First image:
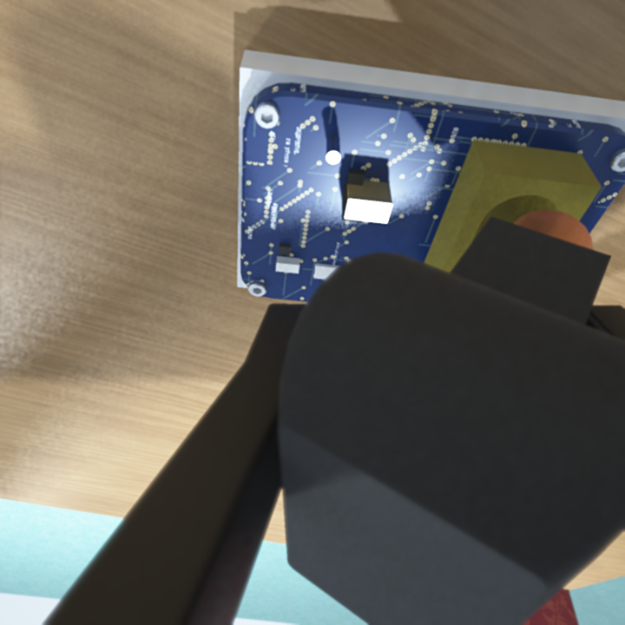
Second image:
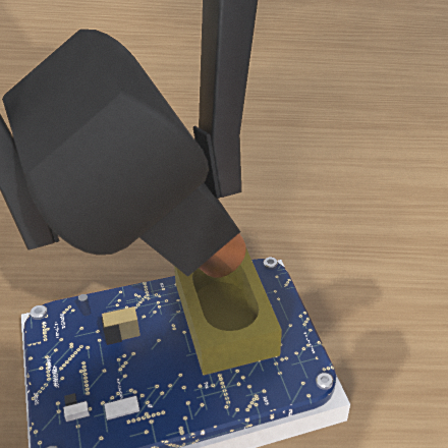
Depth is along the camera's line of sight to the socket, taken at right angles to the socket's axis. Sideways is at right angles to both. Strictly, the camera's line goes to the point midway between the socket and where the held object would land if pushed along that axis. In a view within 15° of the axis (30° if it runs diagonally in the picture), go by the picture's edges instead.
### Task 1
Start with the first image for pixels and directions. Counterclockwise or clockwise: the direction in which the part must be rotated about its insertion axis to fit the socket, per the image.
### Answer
clockwise

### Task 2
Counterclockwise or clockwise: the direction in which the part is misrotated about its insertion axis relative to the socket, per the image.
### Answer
counterclockwise

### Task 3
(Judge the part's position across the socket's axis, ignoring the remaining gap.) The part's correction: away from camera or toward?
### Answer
Away from the camera.

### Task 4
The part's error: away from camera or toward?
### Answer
Toward the camera.

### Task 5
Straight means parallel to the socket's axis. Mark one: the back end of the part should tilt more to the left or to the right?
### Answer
right

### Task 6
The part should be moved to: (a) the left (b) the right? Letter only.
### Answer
a

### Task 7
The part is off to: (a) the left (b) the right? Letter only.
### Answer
b

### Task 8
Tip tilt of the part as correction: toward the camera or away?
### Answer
As correction, the tip should be tilted 21.9° toward the camera.

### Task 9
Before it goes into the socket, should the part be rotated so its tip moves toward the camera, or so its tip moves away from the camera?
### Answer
It should be rotated so its tip moves toward the camera.

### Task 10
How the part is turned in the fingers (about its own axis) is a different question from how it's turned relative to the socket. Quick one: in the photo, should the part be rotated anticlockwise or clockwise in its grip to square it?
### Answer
It should be rotated anticlockwise in its grip.
